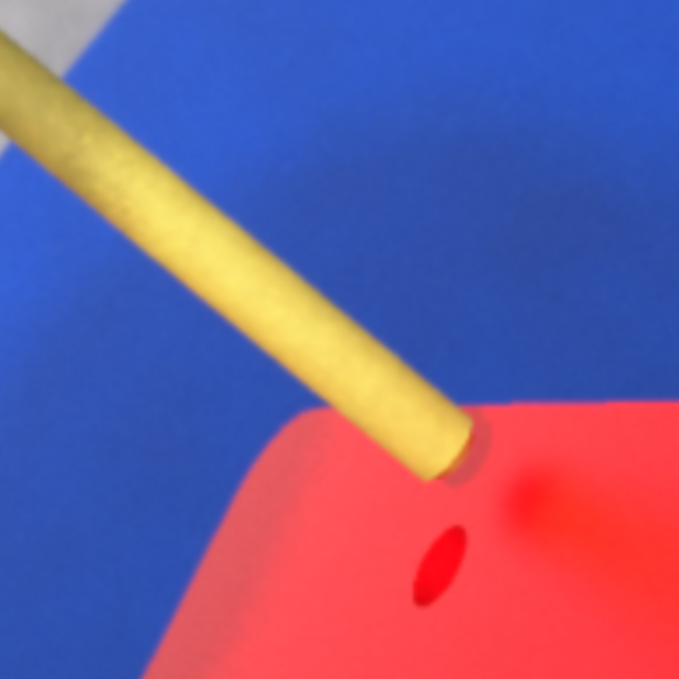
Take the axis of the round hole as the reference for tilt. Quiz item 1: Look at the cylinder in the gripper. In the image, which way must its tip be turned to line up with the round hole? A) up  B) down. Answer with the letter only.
A
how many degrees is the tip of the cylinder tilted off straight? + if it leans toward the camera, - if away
+4°
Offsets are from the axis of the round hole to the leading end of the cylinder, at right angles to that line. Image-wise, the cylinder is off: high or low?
High
